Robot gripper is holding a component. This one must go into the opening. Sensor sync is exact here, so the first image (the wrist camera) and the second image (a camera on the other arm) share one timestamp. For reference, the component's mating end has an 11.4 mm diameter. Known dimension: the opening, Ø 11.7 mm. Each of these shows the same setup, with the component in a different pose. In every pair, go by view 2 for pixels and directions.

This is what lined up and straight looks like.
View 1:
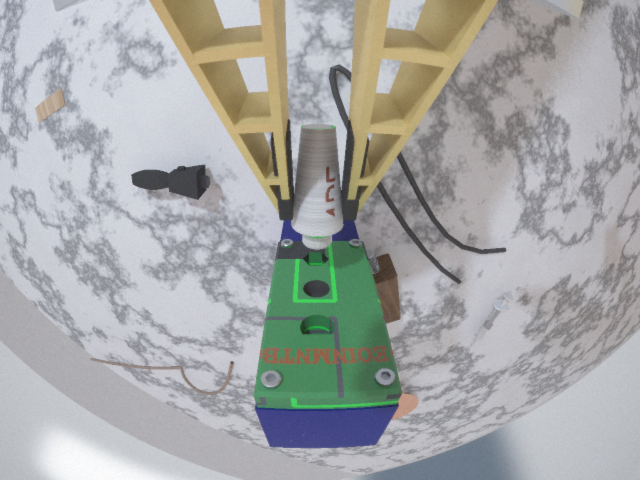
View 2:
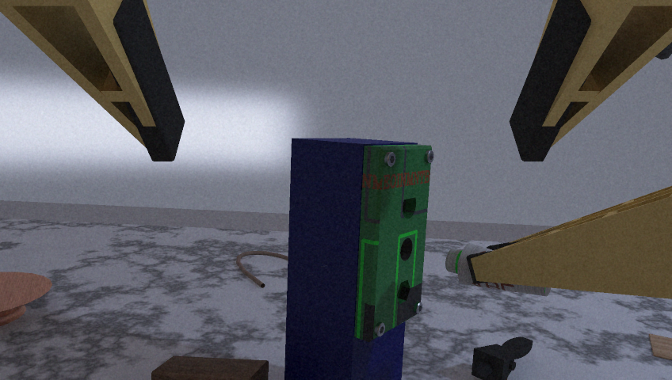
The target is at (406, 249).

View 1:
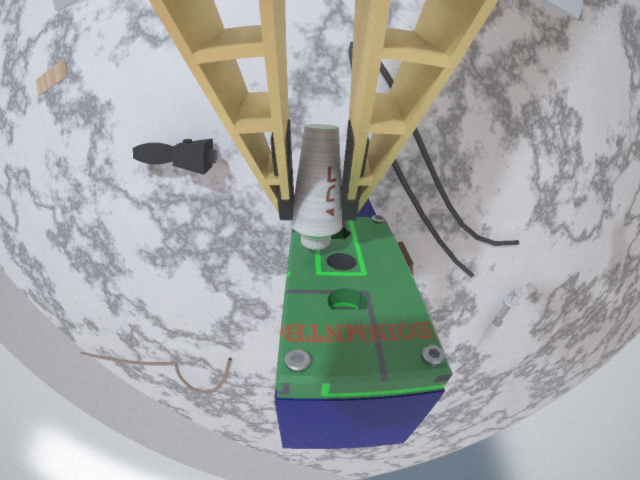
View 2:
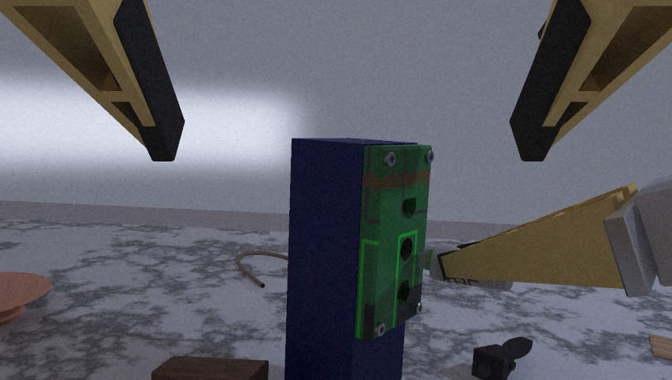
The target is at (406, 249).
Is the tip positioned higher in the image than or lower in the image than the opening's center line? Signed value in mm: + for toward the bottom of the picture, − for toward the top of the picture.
2
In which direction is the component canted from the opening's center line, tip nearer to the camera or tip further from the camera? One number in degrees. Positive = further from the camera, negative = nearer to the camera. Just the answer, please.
1
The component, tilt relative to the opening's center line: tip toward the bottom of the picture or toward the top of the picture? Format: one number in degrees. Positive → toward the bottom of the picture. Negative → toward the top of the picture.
-1
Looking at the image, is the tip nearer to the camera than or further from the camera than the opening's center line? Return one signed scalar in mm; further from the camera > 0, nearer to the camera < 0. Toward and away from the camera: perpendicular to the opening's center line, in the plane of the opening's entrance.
11
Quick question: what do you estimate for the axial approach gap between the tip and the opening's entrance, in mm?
5 mm

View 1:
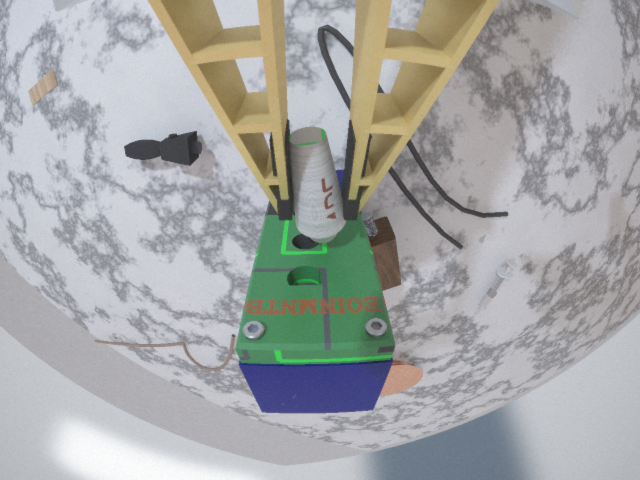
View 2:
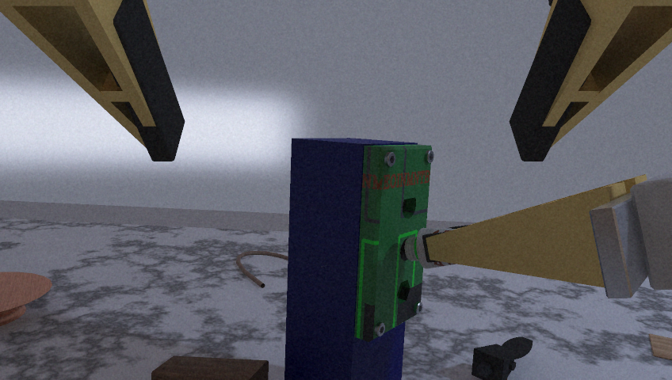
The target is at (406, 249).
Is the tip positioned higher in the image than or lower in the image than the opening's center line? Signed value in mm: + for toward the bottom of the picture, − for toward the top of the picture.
0
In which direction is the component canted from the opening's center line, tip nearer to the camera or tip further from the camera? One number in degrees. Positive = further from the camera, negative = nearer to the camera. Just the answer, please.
-2
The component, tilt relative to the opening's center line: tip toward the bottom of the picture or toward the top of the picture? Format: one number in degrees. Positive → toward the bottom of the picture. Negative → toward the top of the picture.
15
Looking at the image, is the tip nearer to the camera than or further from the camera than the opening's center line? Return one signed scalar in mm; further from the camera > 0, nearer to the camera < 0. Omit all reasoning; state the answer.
-8
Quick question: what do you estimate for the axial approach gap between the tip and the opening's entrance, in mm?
6 mm

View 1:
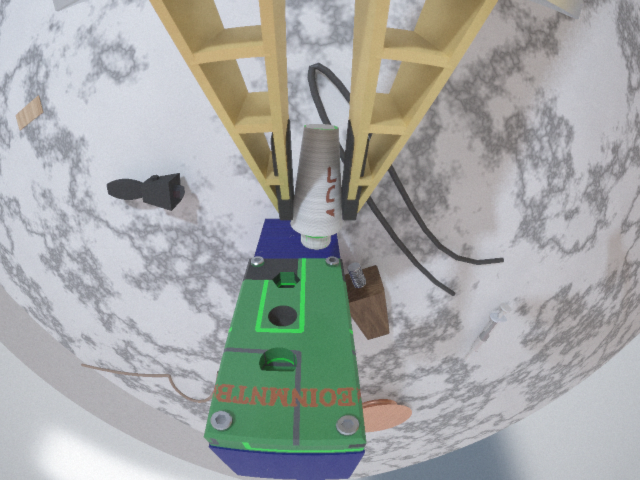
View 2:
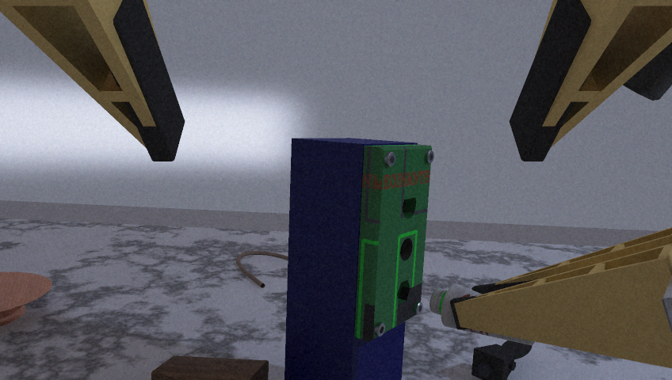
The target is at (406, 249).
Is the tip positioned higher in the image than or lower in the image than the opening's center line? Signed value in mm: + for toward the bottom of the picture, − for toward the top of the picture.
20
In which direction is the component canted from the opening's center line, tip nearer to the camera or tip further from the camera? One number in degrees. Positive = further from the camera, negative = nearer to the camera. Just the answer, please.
2
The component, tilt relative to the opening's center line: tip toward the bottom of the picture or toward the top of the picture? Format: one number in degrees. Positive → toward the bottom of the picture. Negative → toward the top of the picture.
-1
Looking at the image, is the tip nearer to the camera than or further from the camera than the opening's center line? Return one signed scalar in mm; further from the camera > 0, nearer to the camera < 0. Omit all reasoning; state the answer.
-7
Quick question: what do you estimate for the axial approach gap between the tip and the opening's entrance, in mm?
24 mm

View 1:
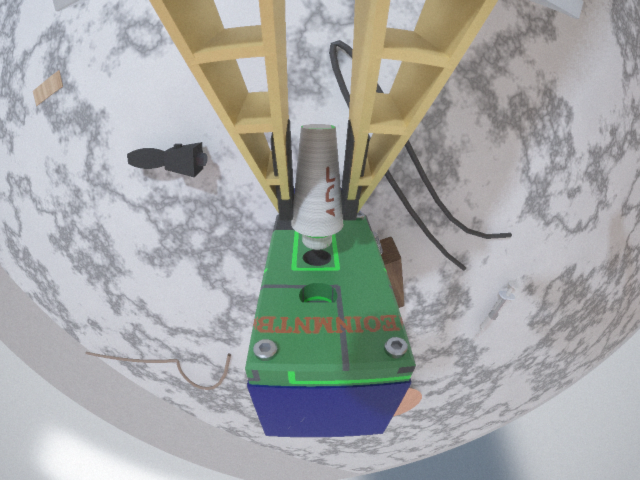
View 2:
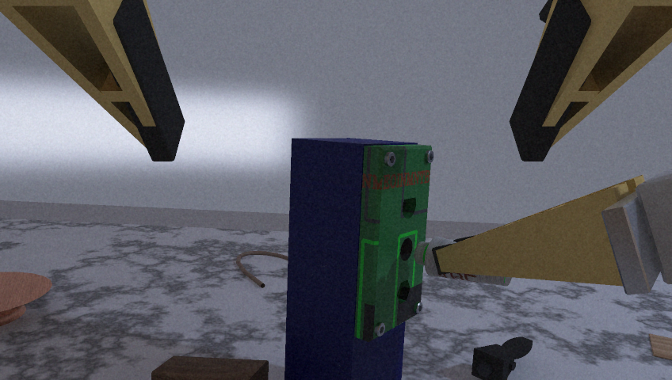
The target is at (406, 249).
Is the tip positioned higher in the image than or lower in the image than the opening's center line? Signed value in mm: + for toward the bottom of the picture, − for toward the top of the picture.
0
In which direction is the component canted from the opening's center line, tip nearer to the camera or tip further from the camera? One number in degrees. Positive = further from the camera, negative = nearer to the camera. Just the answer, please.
0
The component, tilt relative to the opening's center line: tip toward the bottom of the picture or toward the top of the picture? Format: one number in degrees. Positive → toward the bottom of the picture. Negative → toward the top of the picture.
0
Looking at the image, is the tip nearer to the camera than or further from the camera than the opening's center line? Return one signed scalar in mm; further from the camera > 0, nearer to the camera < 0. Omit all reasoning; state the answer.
0
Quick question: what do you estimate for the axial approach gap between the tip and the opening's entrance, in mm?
7 mm

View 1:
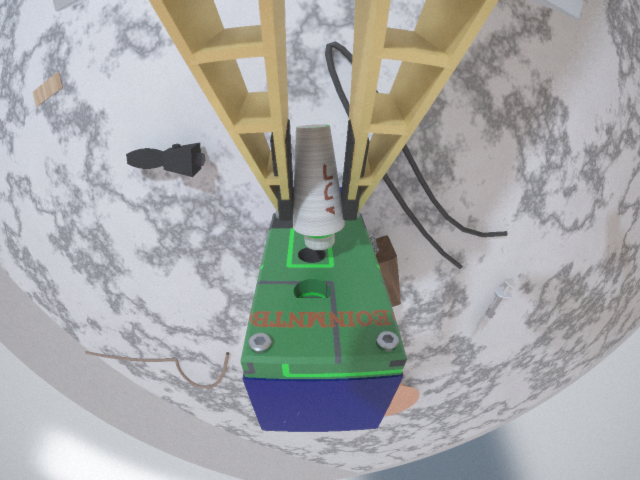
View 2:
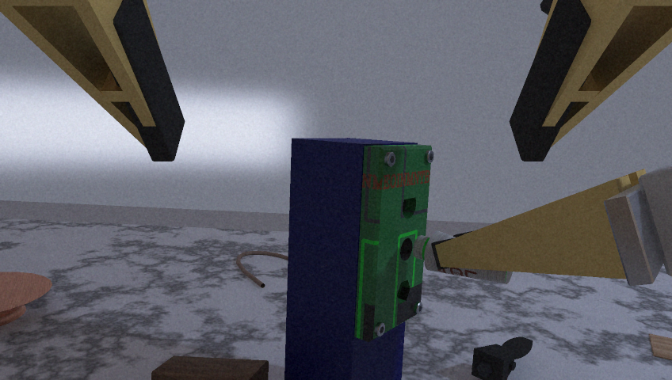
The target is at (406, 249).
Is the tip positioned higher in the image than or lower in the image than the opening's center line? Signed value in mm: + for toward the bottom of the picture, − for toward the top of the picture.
-3
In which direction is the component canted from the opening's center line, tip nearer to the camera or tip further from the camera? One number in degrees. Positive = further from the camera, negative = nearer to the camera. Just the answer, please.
-4
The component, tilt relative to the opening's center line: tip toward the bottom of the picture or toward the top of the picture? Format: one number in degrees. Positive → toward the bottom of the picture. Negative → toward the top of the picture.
-2
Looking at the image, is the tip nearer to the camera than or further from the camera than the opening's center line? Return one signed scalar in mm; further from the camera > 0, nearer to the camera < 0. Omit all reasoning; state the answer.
-4
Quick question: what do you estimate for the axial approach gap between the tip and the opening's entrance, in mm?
8 mm
